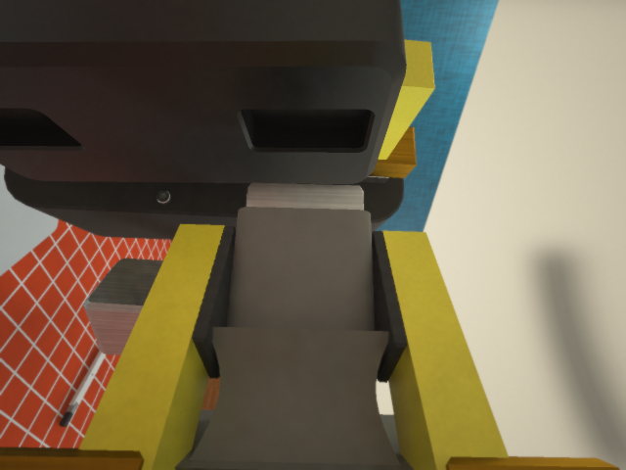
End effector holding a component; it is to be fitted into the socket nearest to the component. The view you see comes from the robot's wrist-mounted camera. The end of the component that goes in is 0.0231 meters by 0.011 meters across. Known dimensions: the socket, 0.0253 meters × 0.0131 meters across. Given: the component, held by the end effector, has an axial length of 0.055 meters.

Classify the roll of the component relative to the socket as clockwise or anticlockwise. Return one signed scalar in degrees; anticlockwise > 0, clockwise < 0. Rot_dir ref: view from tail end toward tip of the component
-2.1
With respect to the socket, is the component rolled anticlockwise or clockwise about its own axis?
clockwise
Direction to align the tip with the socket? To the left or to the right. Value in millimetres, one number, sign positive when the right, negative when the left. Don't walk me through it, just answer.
-0.2
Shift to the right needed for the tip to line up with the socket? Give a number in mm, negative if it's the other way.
-0.2
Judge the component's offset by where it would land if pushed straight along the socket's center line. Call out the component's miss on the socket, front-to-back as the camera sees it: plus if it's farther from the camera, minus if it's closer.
+5.8 mm
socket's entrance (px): (306, 132)
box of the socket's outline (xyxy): [239, 111, 372, 150]
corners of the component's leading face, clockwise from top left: (250, 182), (360, 185), (353, 206), (258, 203)
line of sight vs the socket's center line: 54.3°
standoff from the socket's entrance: 11.6 mm
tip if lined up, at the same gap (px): (305, 182)
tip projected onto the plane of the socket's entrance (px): (307, 148)
